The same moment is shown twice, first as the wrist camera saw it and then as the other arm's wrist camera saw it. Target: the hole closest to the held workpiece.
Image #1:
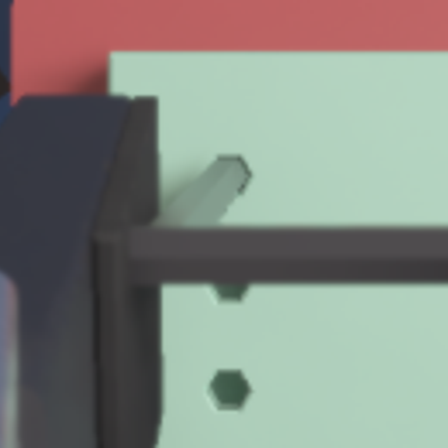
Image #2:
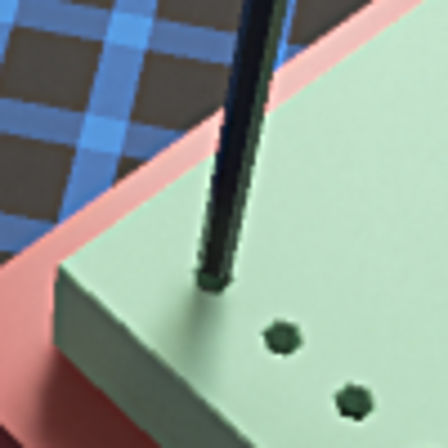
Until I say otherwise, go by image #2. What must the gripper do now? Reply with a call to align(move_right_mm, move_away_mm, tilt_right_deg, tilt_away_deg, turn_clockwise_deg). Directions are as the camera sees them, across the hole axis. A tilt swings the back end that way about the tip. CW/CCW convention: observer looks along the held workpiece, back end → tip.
align(0.1, -0.1, 0, 0, 0)
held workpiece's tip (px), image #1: (227, 176)
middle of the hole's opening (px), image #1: (228, 176)
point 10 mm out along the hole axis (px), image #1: (222, 183)
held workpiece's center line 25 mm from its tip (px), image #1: (212, 194)
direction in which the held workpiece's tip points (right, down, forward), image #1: [0.00, 0.06, 1.00]
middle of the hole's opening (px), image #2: (213, 276)
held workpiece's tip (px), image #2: (214, 264)
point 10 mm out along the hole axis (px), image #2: (225, 213)
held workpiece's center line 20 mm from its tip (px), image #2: (241, 128)
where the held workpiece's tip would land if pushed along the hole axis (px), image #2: (212, 275)
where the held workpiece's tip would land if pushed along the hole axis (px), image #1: (228, 174)

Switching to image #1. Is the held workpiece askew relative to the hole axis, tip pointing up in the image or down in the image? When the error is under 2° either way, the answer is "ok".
ok
